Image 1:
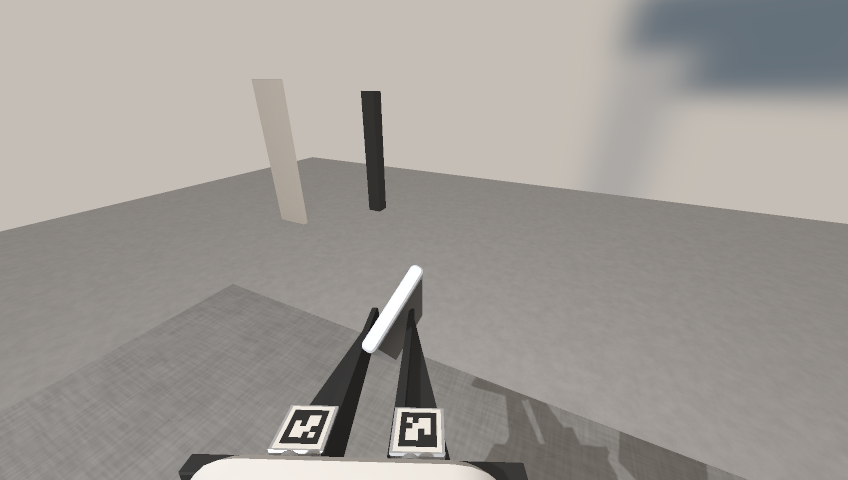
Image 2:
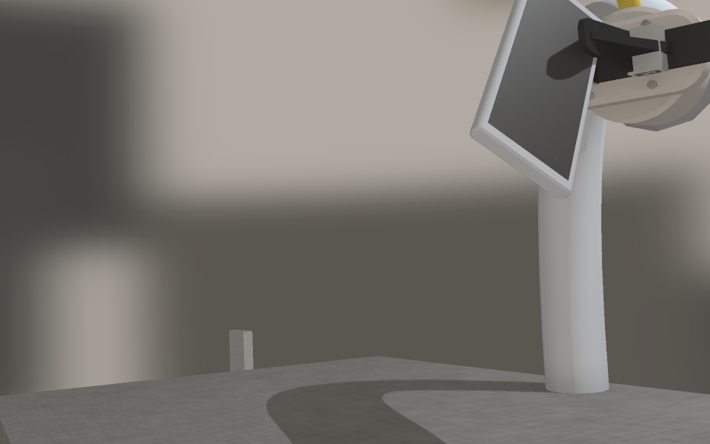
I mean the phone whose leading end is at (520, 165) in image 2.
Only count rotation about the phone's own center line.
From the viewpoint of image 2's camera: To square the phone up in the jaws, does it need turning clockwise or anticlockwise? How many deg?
clockwise, 29°
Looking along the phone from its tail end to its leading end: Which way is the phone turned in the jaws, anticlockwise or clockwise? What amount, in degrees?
clockwise, 29°
